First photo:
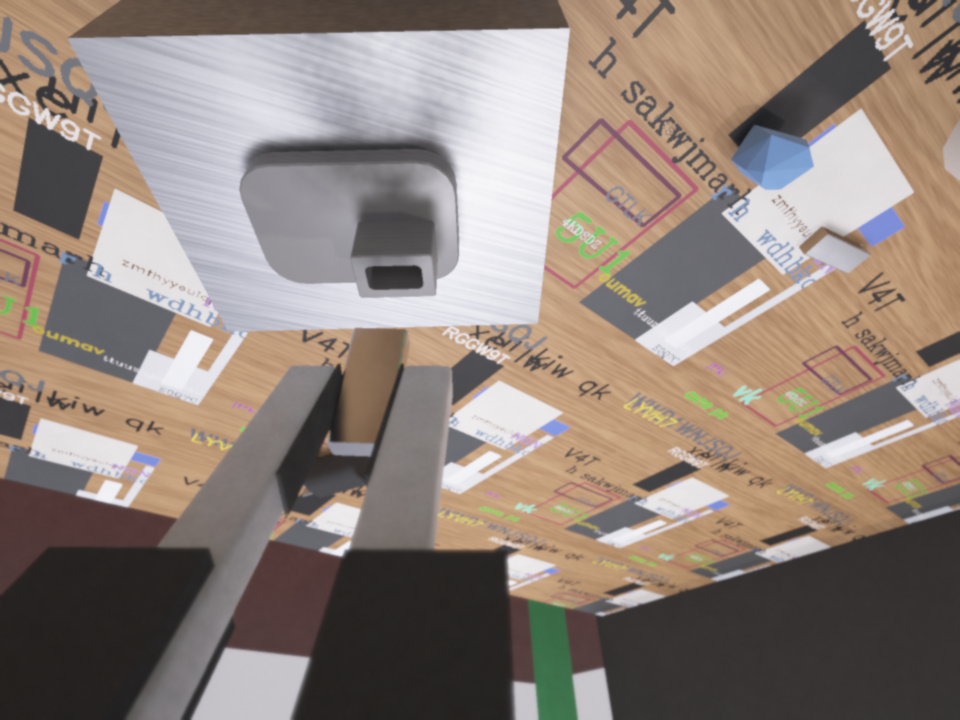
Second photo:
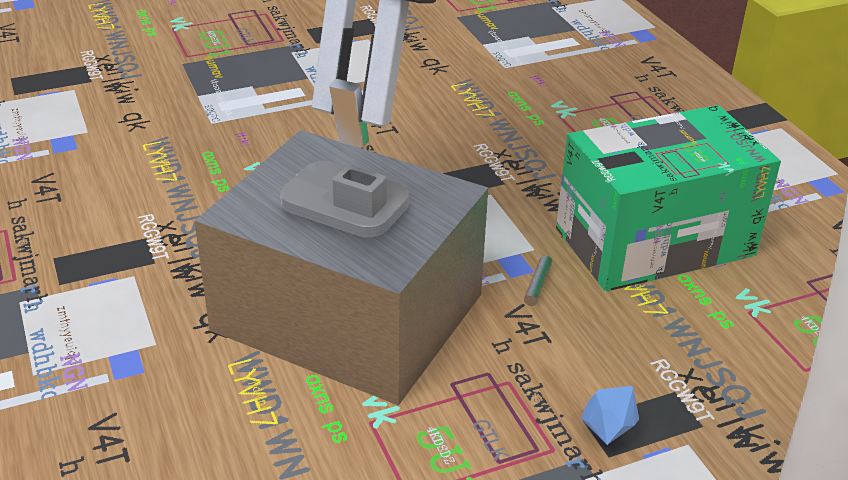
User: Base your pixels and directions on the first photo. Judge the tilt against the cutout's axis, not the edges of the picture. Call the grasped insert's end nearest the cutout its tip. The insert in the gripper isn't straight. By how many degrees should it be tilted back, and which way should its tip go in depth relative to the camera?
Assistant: 7°, tip away from the camera
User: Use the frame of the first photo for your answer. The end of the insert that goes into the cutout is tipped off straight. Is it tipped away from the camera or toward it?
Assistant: toward
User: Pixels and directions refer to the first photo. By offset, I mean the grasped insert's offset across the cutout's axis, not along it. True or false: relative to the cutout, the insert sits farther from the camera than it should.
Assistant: True
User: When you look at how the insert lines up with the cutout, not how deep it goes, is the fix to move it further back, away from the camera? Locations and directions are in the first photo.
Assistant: No
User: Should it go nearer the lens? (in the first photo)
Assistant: Yes
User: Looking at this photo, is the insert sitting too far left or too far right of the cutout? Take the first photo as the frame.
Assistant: It's sitting too far left.
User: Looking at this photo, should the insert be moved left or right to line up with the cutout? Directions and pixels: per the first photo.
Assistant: It should be moved right.
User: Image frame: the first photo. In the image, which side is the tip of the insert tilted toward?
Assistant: Right
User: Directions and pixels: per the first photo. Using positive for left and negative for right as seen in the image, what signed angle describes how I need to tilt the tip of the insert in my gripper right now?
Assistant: 3°
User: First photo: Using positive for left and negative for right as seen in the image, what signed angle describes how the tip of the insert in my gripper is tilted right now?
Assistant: -3°
